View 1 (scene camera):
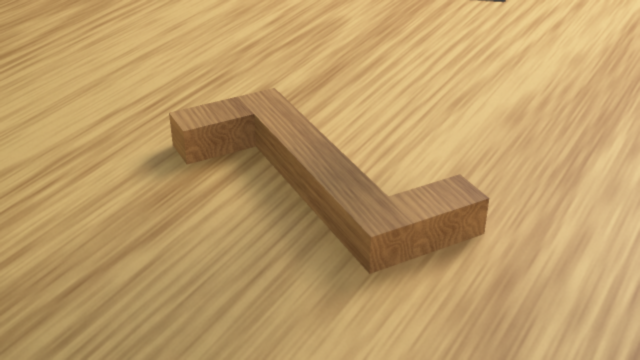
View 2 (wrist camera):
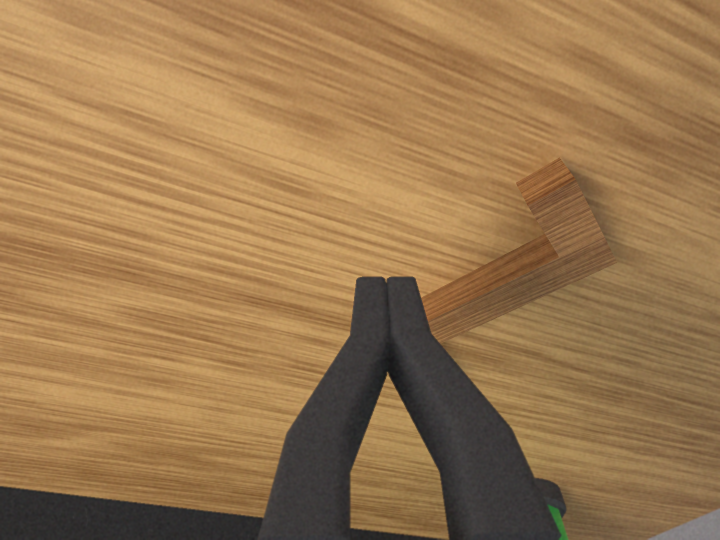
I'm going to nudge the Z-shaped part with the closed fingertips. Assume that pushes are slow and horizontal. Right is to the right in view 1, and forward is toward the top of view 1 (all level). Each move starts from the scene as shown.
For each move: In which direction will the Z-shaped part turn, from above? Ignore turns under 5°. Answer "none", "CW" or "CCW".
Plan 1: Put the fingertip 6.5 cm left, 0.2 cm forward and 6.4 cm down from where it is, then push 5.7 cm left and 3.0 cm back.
CCW
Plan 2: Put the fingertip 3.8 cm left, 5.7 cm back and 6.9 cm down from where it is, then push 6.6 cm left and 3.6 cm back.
CW
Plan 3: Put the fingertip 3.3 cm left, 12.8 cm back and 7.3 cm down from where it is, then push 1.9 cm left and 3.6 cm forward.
none
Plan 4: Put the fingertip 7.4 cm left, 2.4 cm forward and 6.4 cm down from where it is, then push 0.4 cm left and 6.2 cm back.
CCW
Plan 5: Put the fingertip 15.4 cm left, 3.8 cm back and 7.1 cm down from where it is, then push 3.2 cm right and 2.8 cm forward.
CW
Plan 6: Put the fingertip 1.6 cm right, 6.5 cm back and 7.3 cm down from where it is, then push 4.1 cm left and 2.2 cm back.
CW
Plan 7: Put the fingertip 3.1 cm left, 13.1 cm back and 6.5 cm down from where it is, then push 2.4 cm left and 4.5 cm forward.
none
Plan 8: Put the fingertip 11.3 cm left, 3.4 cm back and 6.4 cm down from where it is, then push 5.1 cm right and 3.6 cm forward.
CW
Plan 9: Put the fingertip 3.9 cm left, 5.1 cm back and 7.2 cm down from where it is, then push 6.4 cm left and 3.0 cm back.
CW
